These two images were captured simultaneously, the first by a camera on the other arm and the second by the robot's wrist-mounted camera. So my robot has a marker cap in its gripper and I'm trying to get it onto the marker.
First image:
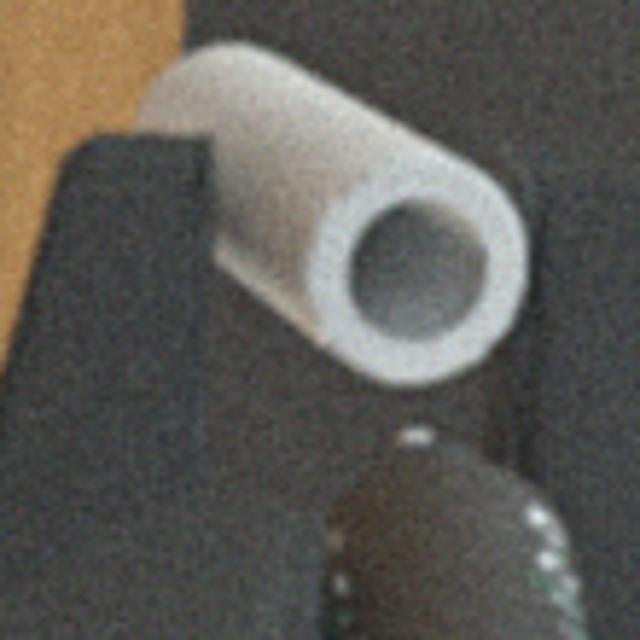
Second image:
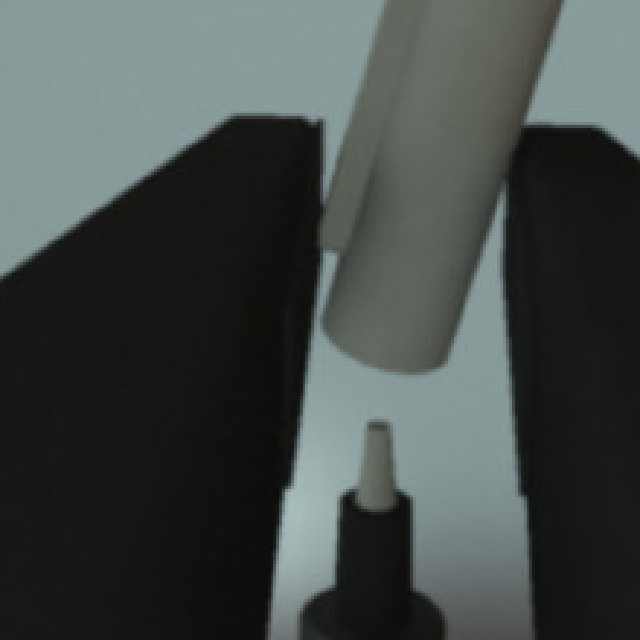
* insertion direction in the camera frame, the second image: [-0.03, 0.99, 0.16]
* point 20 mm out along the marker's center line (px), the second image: (386,176)
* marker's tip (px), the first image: (414,450)
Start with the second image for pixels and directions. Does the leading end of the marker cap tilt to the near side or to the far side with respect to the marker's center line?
far side
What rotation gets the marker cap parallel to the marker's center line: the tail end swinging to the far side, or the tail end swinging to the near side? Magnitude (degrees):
6 degrees to the far side
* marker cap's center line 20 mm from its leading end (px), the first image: (298,191)
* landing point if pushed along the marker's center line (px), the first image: (423,298)
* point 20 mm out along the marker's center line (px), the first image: (389,314)
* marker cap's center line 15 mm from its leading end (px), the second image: (434,175)
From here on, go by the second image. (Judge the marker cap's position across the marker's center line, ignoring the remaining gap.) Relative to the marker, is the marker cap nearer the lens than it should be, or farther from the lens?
Farther
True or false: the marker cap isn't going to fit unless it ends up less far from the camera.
True
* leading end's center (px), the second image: (383,340)
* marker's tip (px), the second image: (378,425)
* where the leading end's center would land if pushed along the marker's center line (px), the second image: (381,387)
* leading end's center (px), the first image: (418,271)
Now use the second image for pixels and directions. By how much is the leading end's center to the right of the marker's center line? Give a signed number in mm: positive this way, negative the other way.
0
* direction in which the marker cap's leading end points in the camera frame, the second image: [-0.27, 0.93, 0.26]
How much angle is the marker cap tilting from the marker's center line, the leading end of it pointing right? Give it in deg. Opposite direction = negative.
-14
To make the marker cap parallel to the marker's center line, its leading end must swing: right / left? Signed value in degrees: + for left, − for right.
-14
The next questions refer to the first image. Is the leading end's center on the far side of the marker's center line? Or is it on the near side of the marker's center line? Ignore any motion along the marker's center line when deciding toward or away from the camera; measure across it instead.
near side
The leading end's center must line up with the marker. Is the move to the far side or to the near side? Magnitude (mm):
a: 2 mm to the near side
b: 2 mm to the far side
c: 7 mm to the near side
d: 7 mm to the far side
d
